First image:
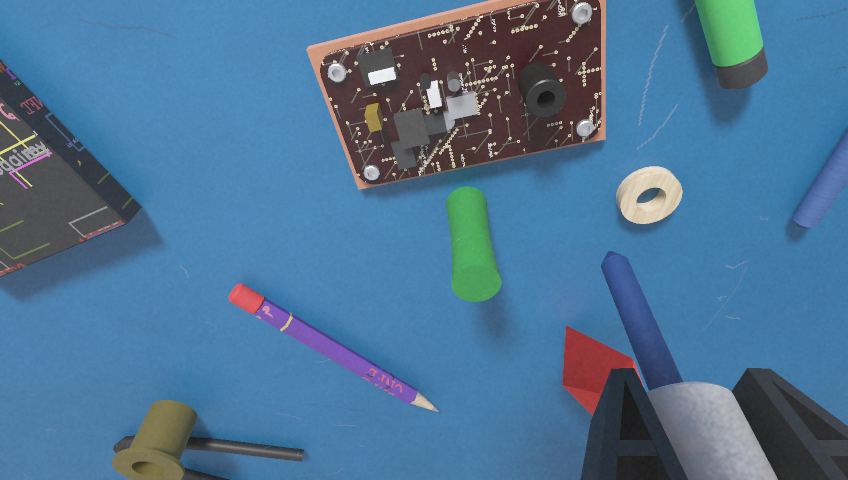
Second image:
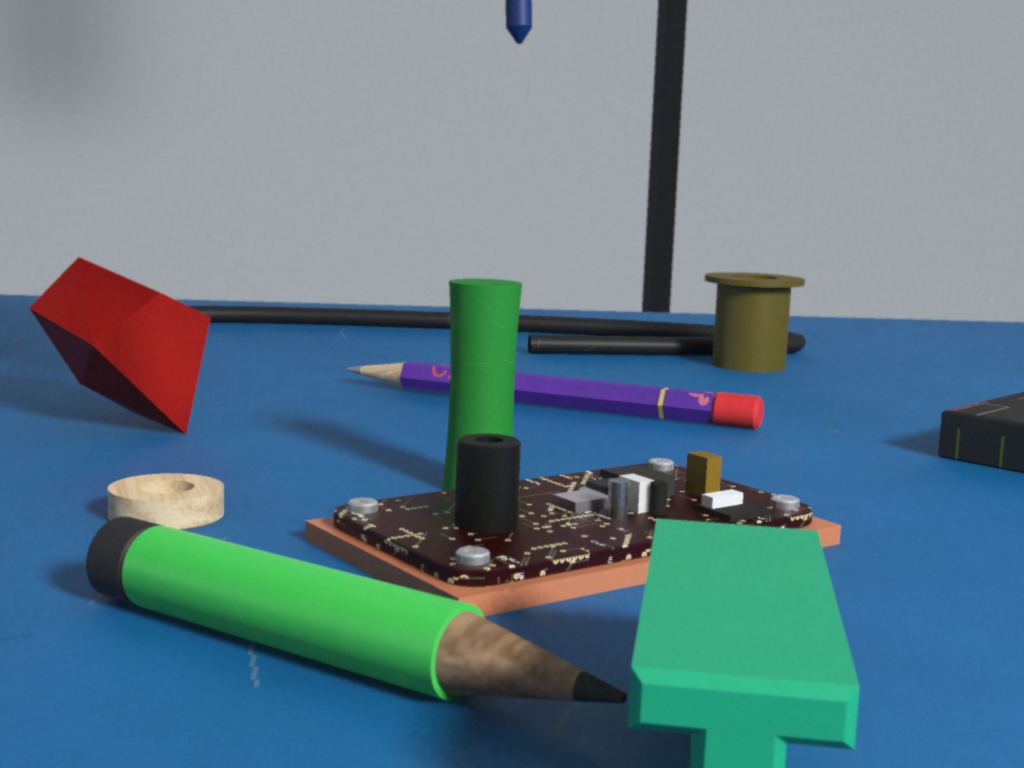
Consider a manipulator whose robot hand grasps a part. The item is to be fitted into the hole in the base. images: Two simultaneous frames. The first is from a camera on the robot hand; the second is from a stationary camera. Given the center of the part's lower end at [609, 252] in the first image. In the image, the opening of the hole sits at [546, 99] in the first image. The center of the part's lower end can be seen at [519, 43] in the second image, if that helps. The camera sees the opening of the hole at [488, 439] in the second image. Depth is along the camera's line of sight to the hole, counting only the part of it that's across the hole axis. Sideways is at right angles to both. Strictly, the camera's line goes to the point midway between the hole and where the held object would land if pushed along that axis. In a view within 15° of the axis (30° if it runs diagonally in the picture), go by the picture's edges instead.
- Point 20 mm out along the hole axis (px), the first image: [562, 130]
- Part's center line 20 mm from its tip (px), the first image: [653, 356]
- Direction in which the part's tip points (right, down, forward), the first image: [-0.02, -0.69, 0.72]
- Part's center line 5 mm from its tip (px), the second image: [518, 12]
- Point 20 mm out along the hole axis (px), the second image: [492, 325]
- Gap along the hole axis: 6.7 cm
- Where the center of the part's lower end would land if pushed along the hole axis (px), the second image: [504, 438]
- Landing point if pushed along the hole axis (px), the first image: [535, 99]

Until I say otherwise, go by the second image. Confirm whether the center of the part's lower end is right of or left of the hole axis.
Right

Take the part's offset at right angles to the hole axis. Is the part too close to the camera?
No.

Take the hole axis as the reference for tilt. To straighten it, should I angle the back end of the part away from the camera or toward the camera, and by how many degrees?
Toward the camera, 5.3 degrees

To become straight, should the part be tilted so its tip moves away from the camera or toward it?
It should be tilted so its tip moves away from the camera.

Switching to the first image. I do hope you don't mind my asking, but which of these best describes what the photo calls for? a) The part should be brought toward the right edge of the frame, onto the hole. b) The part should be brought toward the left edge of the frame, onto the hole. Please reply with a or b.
a

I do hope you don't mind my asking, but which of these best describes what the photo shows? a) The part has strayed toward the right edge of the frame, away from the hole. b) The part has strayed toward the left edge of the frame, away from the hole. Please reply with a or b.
b
